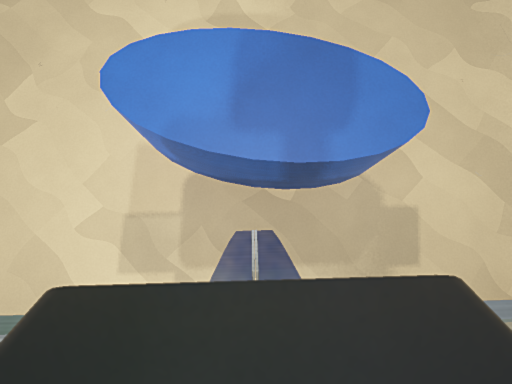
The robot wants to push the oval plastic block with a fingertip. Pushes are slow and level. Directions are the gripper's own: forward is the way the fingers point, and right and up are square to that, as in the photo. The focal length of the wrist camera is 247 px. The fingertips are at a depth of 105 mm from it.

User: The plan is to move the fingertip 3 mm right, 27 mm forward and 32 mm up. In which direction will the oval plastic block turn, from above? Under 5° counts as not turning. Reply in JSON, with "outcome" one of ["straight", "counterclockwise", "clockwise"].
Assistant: {"outcome": "straight"}

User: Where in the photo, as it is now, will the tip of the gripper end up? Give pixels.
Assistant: (257, 144)
